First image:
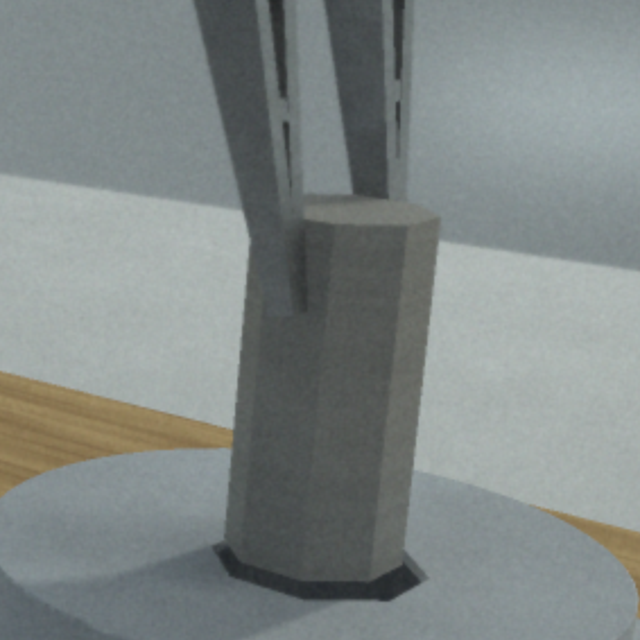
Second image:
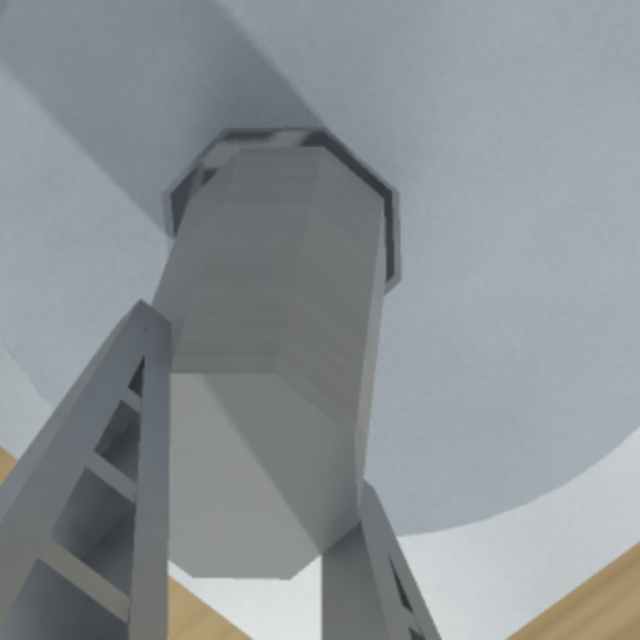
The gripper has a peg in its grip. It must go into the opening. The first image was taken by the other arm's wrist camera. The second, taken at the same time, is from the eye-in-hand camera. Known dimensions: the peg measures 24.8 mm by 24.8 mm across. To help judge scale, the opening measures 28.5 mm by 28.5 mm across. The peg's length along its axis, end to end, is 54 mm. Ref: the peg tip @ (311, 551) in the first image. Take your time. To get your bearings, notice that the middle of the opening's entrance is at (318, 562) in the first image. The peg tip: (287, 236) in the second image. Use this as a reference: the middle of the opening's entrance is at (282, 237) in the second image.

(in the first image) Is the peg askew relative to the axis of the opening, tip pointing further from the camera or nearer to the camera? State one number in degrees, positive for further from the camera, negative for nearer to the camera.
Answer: -1

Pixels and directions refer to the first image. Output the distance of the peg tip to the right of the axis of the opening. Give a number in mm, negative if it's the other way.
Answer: -1

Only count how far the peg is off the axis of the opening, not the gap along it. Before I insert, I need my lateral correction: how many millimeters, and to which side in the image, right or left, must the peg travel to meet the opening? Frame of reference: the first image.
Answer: 1 mm, right

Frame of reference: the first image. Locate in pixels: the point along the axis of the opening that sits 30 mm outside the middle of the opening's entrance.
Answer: (335, 374)

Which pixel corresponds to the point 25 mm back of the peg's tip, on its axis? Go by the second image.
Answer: (265, 335)

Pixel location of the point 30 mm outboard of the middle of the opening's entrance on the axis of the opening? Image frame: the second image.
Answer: (251, 356)

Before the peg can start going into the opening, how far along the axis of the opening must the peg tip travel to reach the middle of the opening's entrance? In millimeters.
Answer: 1 mm

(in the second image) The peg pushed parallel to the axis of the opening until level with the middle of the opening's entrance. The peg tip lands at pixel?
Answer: (289, 231)

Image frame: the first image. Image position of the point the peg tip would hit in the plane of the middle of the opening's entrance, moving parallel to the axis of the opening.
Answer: (310, 559)
